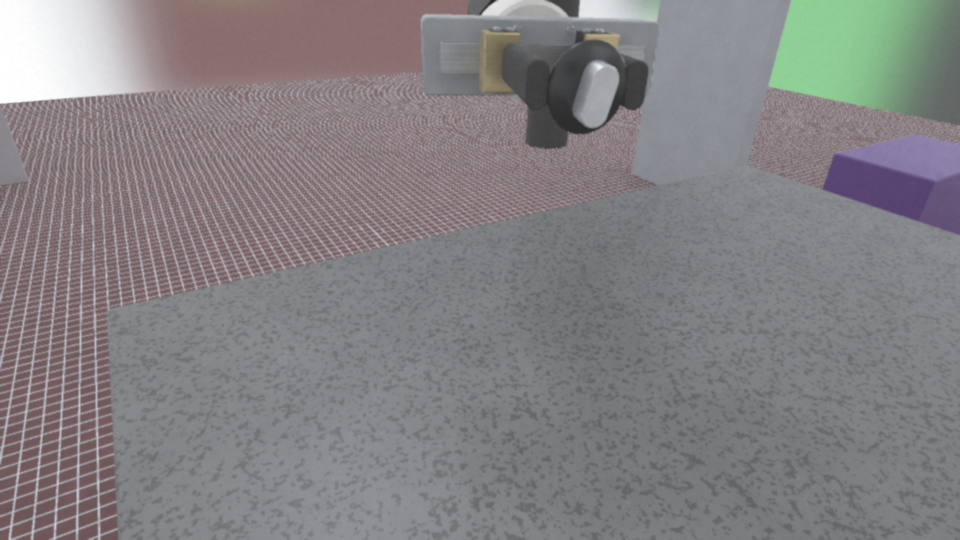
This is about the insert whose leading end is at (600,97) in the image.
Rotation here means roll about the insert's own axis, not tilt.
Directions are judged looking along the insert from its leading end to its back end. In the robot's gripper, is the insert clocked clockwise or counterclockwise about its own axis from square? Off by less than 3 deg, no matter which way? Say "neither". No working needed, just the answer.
clockwise
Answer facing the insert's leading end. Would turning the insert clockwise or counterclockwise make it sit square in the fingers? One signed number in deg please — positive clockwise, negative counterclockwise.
-12
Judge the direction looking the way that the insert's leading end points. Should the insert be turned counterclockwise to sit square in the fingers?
no
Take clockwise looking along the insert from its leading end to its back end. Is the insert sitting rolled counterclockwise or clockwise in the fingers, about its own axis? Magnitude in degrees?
clockwise, 12 deg
